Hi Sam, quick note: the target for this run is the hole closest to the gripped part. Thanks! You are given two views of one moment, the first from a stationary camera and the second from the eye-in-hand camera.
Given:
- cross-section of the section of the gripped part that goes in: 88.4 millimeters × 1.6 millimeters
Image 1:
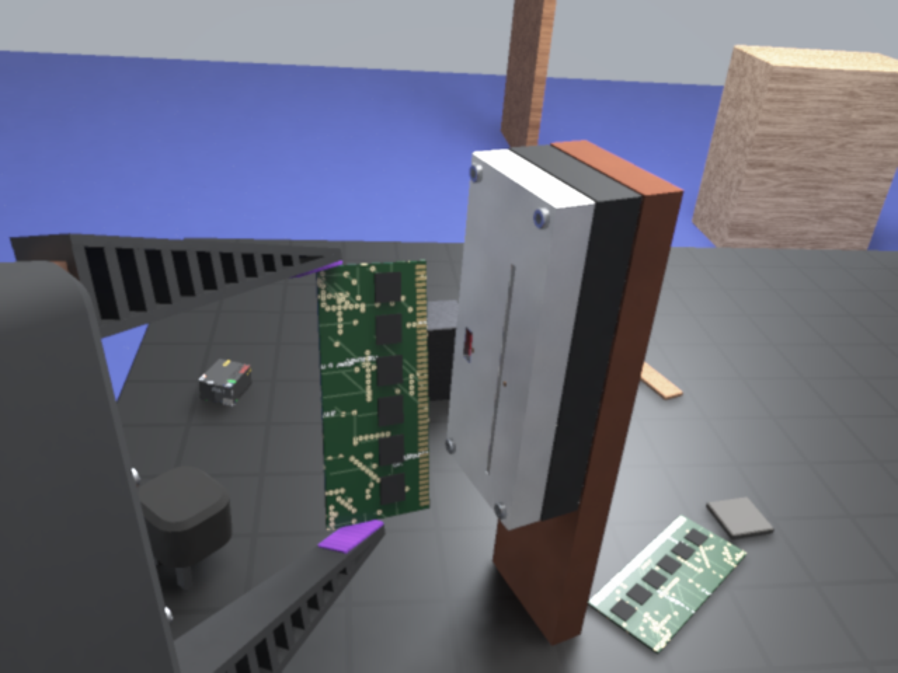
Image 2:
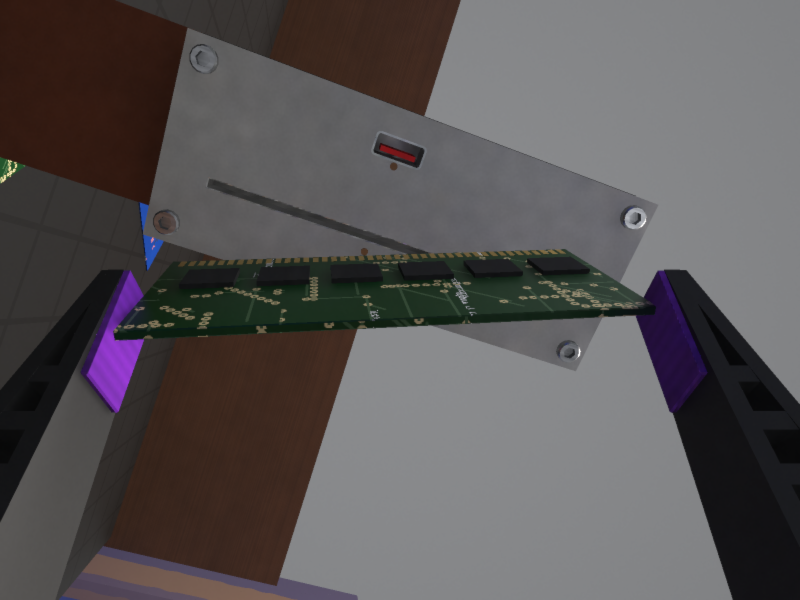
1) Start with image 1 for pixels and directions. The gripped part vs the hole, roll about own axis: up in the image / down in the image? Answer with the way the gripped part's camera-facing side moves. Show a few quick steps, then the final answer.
Across its leading end, its midline runs from (425, 266) to (429, 501)
Matched to the hole, that would run from (445, 277) to (412, 482)
So it's rolled about 19° up in the image
Answer: up

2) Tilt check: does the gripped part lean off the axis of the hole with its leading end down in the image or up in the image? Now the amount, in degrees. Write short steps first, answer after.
Leading end at (427, 387)
30 mm back along its center line: (345, 399)
If it were straight, that would be at (345, 405)
The difference has a component of 6.3 px up in the image
At about 3.03 px/mm, that's 6.3 / 3.03 = 2.1 mm
Its tail end leans asin(2.1 / 30) = 4° that way, so its leading end points down in the image
Answer: down, 4°

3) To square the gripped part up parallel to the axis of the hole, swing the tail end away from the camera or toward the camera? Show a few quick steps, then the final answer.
If it were straight, the gripped part would be seen about 67° from end-on
It's seen about 65° from end-on
Its tail end leans 67 - 65 = 2° toward the camera, so its leading end points away from the camera
Answer: away
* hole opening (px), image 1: (499, 377)
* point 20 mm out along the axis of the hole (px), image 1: (449, 388)
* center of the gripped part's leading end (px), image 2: (377, 258)
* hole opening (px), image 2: (369, 237)
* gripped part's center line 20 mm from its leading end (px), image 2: (388, 286)
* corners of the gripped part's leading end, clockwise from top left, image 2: (183, 261), (556, 249), (555, 255), (184, 268)
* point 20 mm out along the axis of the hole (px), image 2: (369, 254)
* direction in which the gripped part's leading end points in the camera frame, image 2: [-0.13, -0.34, 0.93]
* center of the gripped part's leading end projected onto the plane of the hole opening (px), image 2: (375, 232)
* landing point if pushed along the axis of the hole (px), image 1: (497, 372)

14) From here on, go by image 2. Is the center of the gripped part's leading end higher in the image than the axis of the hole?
yes

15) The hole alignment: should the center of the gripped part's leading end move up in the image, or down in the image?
down

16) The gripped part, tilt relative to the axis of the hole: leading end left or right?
left
